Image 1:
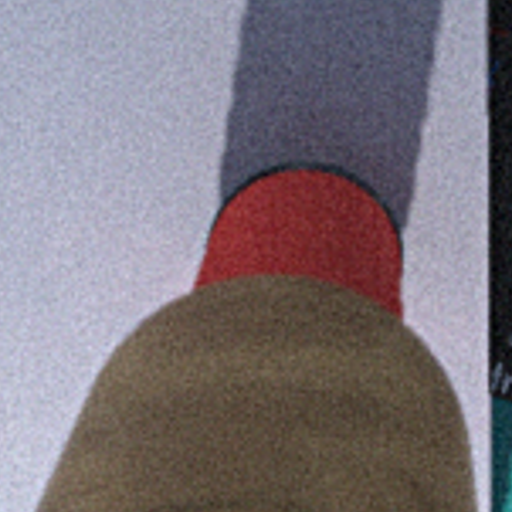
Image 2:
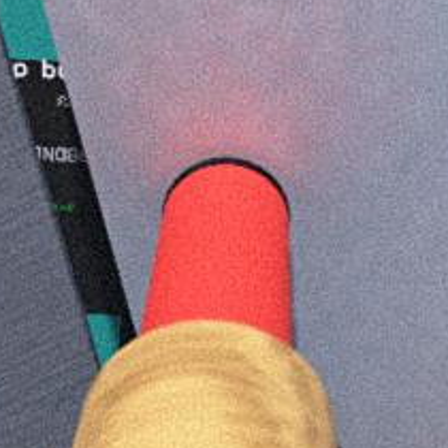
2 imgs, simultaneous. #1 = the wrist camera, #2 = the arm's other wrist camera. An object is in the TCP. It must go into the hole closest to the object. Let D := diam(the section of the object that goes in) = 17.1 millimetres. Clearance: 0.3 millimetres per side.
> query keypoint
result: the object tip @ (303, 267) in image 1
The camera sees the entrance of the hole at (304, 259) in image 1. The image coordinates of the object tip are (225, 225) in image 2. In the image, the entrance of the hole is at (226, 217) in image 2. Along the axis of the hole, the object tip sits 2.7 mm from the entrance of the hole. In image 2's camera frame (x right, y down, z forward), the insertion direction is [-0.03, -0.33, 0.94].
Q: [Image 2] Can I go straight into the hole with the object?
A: Yes. It's lined up and straight, so guide it straight in.
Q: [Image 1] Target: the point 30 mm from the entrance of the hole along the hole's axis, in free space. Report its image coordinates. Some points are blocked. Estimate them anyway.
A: (292, 349)
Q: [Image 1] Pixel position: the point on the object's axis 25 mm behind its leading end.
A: (292, 341)
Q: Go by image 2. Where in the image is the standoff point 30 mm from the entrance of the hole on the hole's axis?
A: (217, 310)
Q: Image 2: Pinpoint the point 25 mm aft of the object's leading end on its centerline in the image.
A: (219, 302)
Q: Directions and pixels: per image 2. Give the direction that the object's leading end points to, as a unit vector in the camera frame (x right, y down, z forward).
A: [-0.04, -0.33, 0.94]
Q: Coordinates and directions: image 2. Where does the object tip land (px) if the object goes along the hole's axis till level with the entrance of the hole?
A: (226, 217)
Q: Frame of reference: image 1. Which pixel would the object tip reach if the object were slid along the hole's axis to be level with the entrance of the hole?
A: (304, 260)
